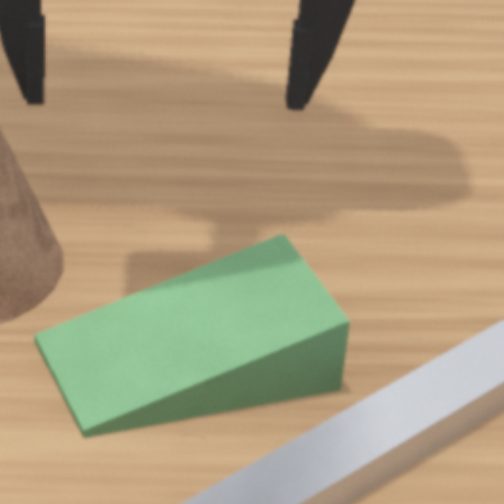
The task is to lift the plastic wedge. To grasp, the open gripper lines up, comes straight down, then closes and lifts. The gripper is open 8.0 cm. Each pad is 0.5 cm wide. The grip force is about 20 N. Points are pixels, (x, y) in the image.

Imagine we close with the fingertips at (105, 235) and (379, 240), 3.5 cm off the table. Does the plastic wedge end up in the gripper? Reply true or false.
false
